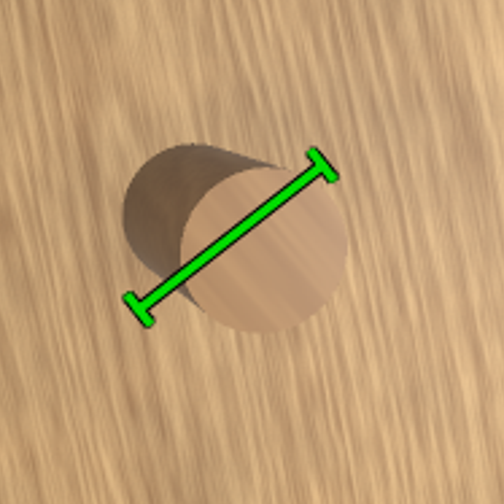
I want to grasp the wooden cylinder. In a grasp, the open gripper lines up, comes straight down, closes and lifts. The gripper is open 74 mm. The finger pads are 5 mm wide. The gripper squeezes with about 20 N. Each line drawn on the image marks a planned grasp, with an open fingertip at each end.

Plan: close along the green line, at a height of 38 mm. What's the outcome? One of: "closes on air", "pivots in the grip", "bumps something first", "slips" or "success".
success
